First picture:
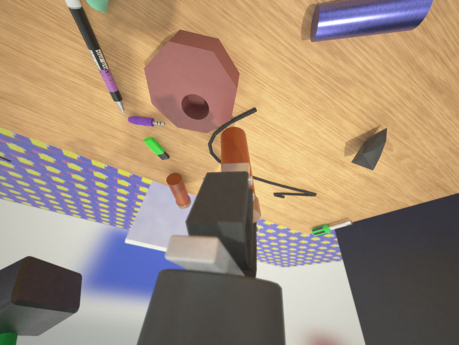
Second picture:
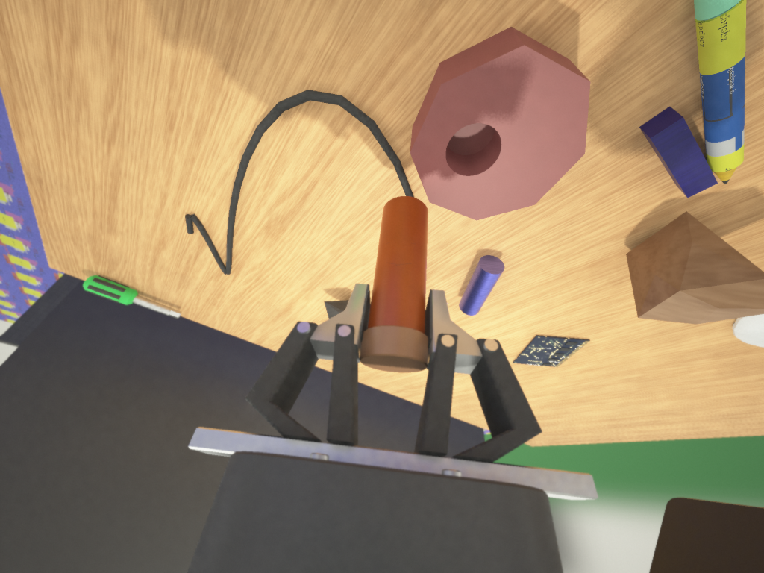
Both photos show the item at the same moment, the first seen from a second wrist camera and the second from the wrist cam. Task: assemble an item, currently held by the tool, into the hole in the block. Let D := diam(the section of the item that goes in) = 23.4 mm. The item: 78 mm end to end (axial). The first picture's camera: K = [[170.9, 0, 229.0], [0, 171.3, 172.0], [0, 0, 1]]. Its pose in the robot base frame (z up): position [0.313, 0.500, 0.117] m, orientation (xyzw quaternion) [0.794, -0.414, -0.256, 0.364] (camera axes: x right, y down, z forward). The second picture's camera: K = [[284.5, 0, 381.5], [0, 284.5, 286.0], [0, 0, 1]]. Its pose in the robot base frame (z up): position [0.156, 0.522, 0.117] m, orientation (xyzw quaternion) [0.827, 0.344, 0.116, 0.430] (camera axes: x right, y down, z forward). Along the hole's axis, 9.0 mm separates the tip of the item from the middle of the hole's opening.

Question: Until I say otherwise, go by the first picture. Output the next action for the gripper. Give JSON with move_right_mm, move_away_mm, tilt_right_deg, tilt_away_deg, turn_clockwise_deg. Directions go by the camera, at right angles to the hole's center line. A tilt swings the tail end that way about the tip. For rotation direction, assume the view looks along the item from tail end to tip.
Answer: {"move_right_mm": -38.7, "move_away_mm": -12.3, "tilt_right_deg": -8, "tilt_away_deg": 4, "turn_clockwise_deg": 0}
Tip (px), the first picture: (233, 137)
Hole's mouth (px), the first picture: (195, 107)
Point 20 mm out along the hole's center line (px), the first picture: (189, 122)
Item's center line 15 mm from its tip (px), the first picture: (234, 148)
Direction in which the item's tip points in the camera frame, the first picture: [-0.04, -0.78, 0.63]
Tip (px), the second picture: (405, 213)
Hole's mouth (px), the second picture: (472, 151)
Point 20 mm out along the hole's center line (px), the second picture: (477, 176)
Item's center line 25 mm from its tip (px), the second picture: (402, 252)
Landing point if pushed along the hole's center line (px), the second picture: (406, 202)
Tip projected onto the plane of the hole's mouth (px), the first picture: (234, 131)
